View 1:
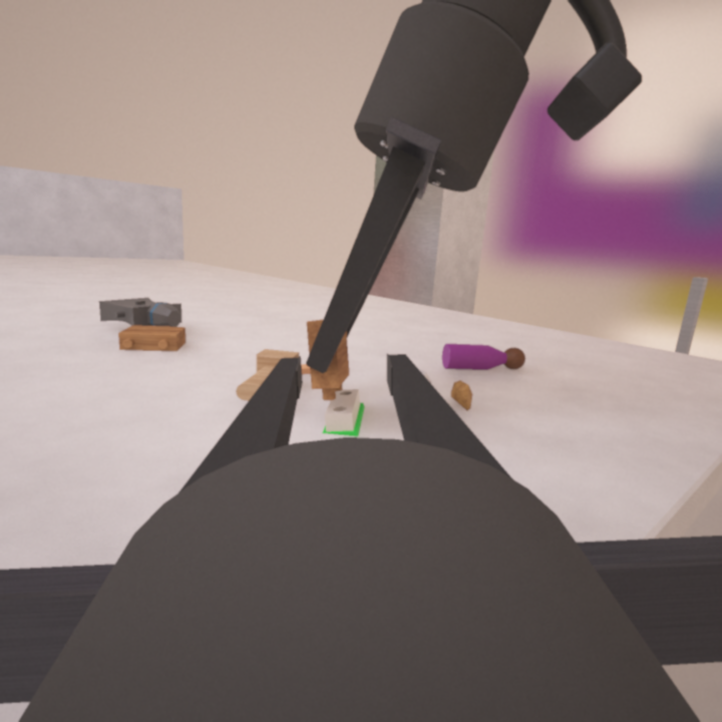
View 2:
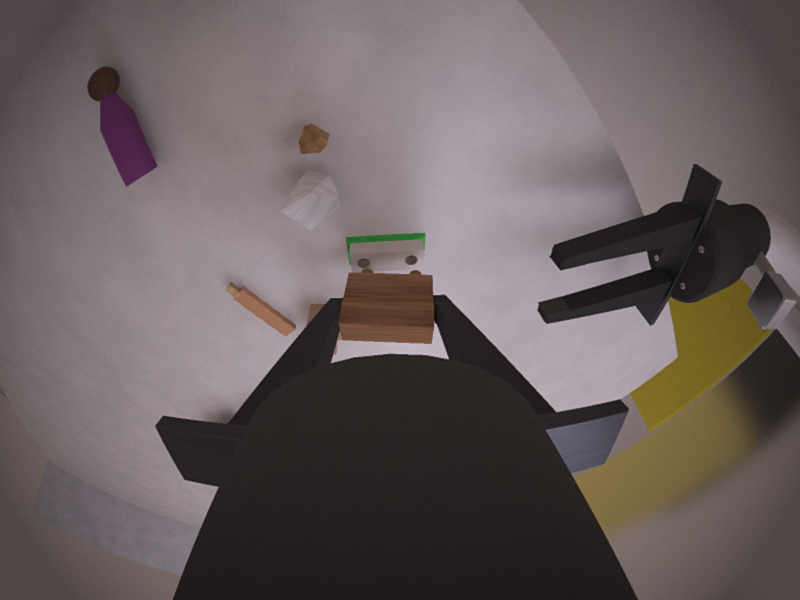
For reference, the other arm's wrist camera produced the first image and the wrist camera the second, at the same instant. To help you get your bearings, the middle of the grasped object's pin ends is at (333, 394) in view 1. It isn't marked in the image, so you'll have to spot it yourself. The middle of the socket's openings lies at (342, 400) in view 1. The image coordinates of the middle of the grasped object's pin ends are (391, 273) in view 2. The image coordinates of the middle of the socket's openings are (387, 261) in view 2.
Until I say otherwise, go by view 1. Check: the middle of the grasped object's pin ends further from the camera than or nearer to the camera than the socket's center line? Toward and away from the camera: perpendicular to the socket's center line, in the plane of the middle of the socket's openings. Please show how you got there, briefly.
View 1: leading end at (333, 394), socket at (342, 400)
View 2: leading end at (391, 273), socket at (387, 261)
Let g be the gap along the axis, d the offset away from view 1's camera, and s the offset to the right in view 1
s ≈ -5.5 mm
In view 1 it looks 4.3 mm out along the axis: 0.95 g + 0.32 d = 4.3
In view 2 it looks 1.7 mm across the axis (right is positive): -0.99 d - 0.11 s = 1.7
Solving: g = 4.9 mm, d = -1.1 mm
=> Nearer
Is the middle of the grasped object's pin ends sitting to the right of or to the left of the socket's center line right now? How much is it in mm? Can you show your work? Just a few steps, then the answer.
Leading end at (333, 394), socket at (342, 400)
Gap along the axis ≈ 4.9 mm
Pushed straight in, it lands at (334, 402)
Its miss has a component of 8.9 px to the left
Scale that way ≈ 1.62 px/mm
Offset = 8.9 / 1.62 = 5.5 mm
=> Left, 5.5 mm
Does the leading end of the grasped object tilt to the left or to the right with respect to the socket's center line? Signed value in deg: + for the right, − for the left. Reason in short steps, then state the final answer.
Leading end at (333, 394)
10 mm back along its center line: (332, 378)
If it were straight, that would be at (331, 379)
The difference has a component of 0.4 px to the right
At about 1.64 px/mm, that's 0.4 / 1.64 = 0.2 mm
Its tail end leans asin(0.2 / 10) = 1° that way, so its leading end points to the left
=> -1
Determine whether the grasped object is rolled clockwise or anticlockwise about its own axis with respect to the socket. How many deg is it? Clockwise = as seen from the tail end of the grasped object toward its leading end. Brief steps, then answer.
Across its leading end, its midline runs from (327, 395) to (339, 394)
Matched to the socket, that would run from (327, 395) to (339, 394)
So it's rolled about 0°
=> 0 degrees
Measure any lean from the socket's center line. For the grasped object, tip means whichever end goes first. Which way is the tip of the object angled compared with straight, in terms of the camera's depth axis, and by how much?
Toward the camera, 8°
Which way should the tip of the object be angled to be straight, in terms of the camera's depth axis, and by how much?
Away from the camera, 8°
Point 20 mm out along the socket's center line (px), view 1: (339, 369)
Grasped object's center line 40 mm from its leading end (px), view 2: (386, 324)
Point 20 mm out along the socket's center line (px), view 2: (389, 284)
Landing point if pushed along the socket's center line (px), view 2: (390, 267)
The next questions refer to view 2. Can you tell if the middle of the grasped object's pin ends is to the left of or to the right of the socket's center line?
Right
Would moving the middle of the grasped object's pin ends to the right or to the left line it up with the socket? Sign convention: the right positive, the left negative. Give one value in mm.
-1.7
